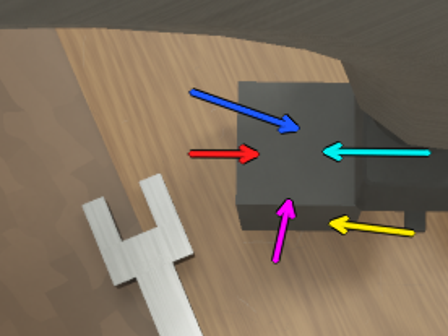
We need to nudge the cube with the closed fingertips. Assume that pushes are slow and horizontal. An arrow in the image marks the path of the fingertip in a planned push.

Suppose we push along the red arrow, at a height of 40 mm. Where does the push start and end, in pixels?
From [191, 153] to [255, 154]

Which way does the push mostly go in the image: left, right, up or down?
right

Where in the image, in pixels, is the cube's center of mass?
[299, 160]

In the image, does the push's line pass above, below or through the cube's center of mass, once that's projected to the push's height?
Through it

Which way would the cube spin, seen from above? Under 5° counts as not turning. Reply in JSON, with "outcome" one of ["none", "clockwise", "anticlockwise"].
{"outcome": "none"}
